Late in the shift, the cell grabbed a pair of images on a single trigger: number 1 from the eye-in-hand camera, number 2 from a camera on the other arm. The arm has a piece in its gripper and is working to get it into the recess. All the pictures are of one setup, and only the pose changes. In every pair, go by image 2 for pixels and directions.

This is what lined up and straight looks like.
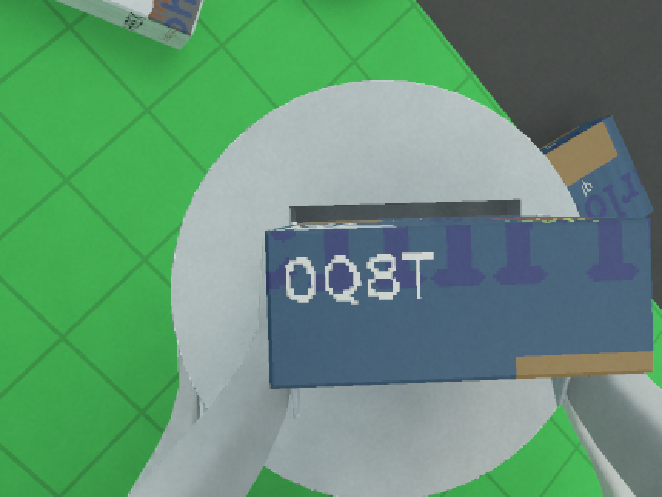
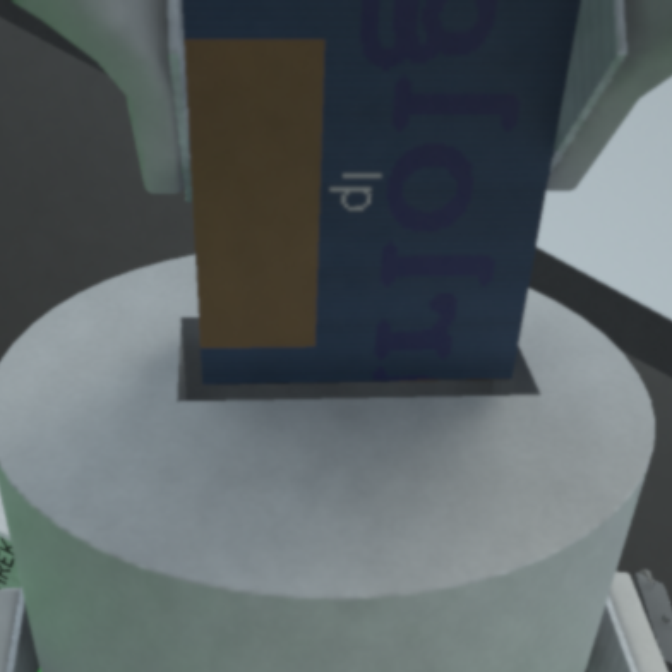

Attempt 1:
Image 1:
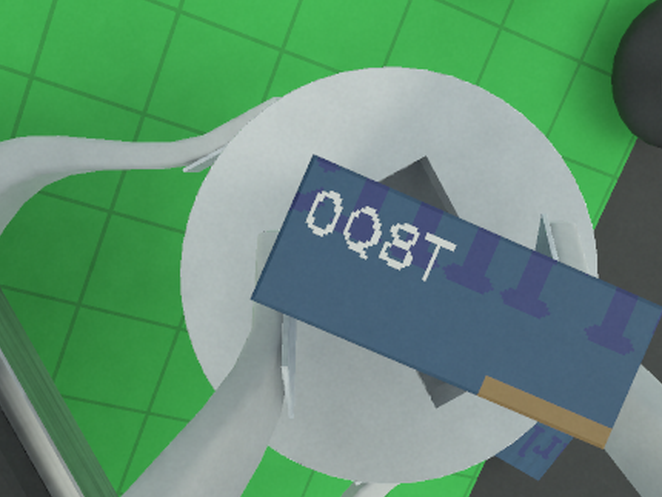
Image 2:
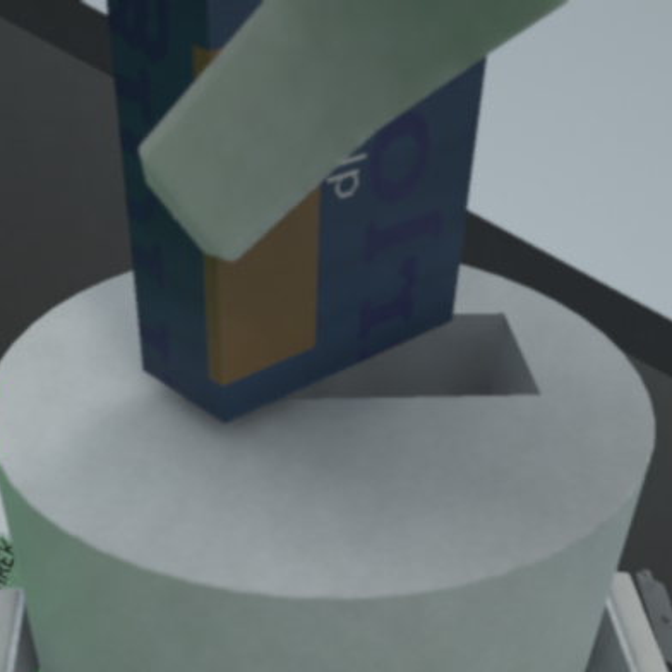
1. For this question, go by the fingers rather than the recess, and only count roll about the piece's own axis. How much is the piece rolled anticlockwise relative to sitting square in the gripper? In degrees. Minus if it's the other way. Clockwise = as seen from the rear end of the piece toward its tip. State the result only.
-25

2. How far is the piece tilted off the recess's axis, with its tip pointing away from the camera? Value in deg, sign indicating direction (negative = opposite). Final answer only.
0

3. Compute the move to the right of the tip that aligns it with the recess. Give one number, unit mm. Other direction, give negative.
5

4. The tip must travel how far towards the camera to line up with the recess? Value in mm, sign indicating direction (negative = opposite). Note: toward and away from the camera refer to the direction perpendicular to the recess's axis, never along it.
-2

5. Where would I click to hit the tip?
(304, 347)

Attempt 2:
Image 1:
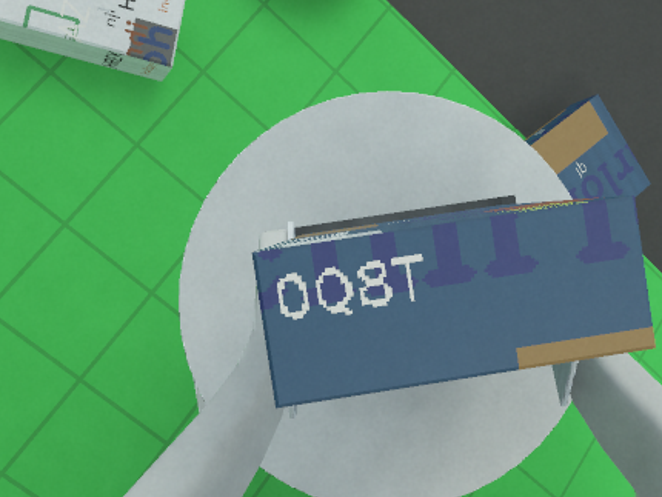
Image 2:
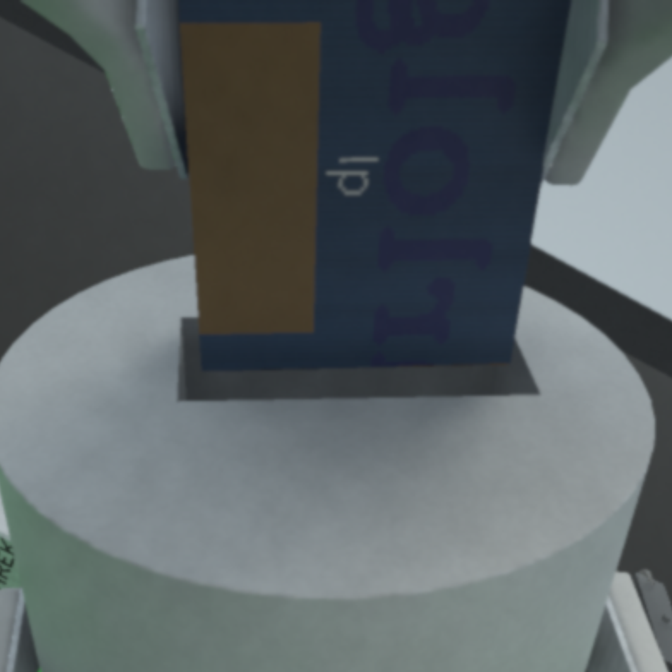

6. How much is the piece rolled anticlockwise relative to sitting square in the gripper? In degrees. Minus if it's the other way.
7

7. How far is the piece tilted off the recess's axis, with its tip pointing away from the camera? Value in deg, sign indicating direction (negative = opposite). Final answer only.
0

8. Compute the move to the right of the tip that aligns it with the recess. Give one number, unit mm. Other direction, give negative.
0

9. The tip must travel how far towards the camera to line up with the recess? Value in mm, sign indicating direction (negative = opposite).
1

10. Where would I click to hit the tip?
(350, 339)

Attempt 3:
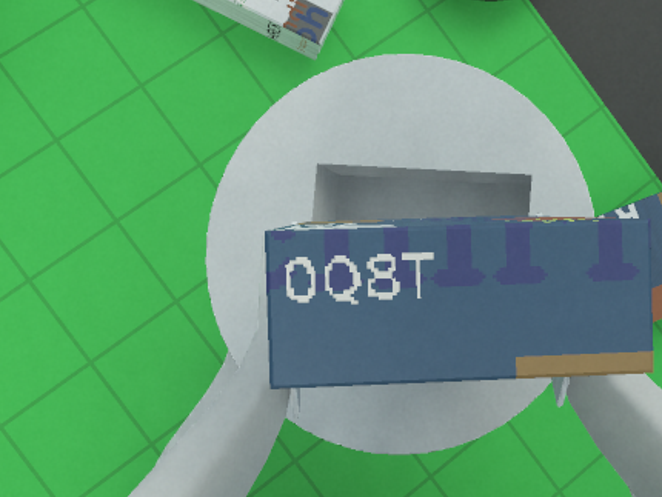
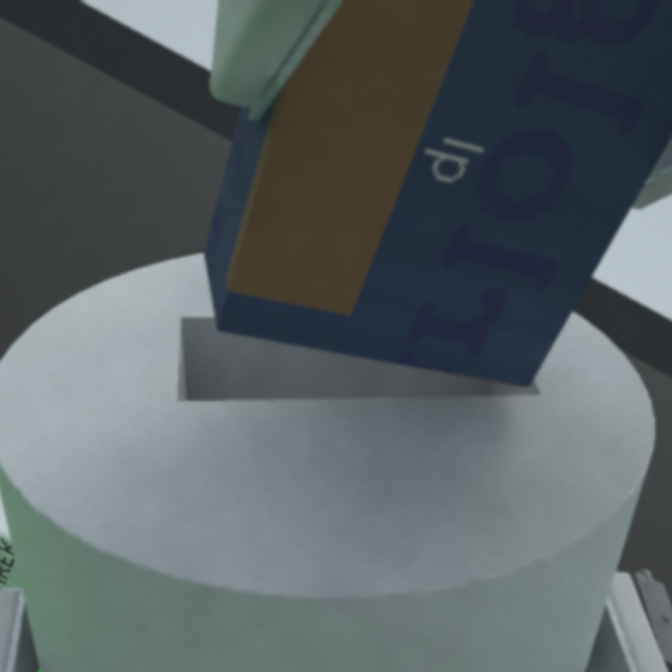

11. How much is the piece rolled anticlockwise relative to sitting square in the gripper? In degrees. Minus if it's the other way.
0

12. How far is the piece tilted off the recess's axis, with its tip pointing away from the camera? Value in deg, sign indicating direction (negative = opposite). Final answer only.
3

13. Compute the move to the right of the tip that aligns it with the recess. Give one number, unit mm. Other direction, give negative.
-1

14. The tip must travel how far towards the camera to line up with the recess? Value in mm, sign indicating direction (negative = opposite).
-7

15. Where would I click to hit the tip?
(366, 324)

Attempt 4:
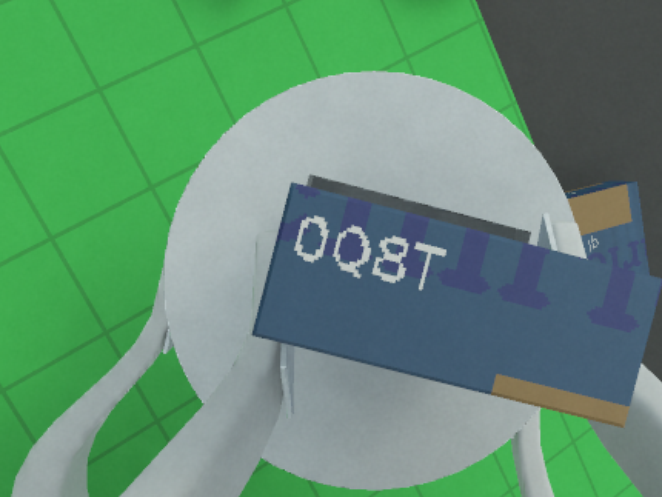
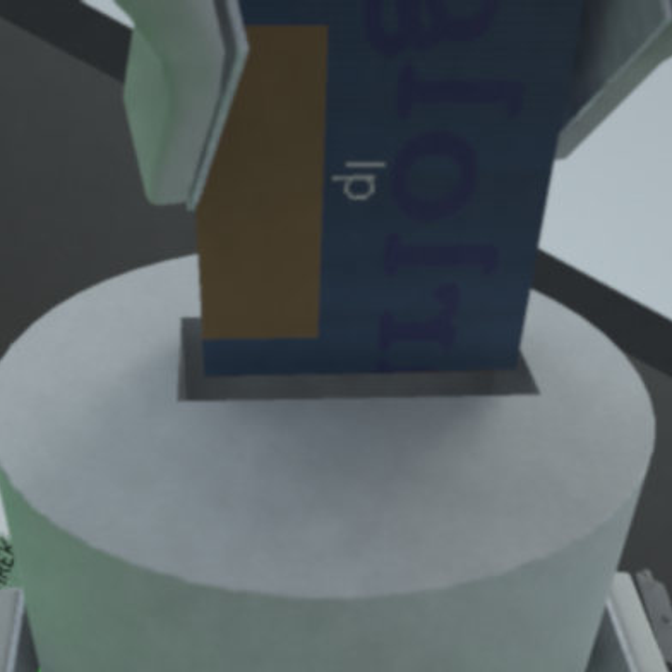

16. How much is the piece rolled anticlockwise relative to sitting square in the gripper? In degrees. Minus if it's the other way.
-16

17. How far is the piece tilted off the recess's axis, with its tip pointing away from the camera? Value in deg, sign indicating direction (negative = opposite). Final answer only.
0

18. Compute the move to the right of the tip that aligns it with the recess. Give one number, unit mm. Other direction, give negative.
0

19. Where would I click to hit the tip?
(354, 344)
